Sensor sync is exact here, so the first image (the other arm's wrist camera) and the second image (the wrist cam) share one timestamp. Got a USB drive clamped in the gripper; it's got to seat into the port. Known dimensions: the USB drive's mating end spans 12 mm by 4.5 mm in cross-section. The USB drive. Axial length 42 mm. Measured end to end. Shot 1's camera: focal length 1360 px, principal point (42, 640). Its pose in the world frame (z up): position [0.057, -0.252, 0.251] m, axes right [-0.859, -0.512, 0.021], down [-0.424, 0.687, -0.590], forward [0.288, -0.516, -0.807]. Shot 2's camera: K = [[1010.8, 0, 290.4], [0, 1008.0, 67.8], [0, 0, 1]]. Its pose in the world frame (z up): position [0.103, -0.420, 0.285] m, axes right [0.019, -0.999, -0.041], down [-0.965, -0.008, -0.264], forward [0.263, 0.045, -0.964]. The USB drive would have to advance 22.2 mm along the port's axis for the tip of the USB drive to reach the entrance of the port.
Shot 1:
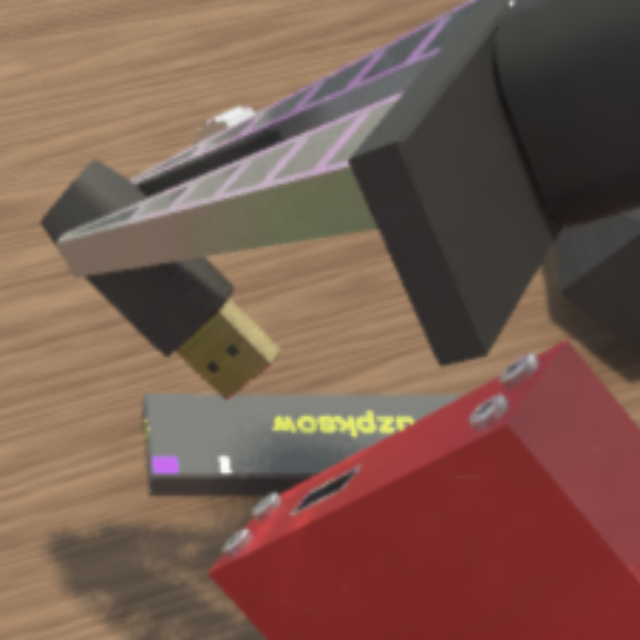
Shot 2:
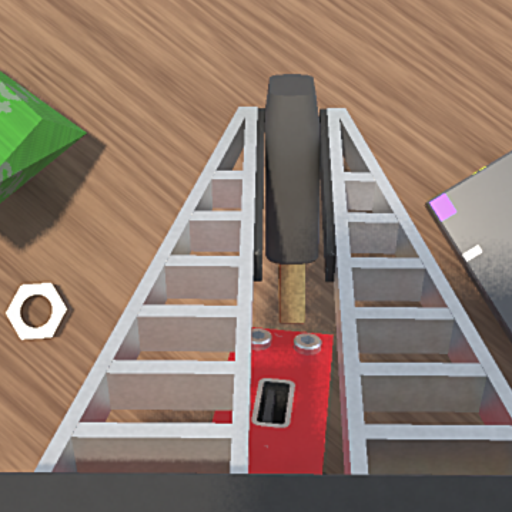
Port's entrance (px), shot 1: (325, 491)
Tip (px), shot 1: (253, 376)
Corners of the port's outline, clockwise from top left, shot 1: (308, 494), (357, 468), (342, 487), (293, 513)
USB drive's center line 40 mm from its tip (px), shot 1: (74, 197)
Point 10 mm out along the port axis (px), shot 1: (285, 446)
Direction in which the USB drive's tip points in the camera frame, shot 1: [0.73, 0.67, 0.16]
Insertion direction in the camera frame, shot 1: [0.68, 0.72, 0.16]
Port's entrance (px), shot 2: (273, 402)
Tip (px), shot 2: (291, 307)
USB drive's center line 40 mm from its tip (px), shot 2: (291, 93)
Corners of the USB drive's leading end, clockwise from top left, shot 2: (278, 291), (302, 291), (305, 324), (279, 324)
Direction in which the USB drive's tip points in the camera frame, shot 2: [0.00, 0.96, 0.26]
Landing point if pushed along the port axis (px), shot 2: (284, 412)
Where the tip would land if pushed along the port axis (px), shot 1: (341, 477)

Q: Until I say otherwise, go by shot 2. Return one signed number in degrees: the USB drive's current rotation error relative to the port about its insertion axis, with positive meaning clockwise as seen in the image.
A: -6

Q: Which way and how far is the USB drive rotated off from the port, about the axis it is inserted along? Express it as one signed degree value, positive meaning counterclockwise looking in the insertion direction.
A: +6°

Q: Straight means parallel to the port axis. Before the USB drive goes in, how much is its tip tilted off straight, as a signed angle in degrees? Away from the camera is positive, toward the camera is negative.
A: -2°

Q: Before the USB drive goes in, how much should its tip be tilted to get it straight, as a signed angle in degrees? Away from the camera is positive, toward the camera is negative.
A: +2°

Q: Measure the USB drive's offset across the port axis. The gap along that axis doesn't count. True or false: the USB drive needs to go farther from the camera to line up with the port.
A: True

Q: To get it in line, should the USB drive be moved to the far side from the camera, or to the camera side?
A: To the far side from the camera, 2.7 mm.

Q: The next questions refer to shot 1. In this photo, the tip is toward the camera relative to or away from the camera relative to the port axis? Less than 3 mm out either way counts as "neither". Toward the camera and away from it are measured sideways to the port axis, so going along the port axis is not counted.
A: neither
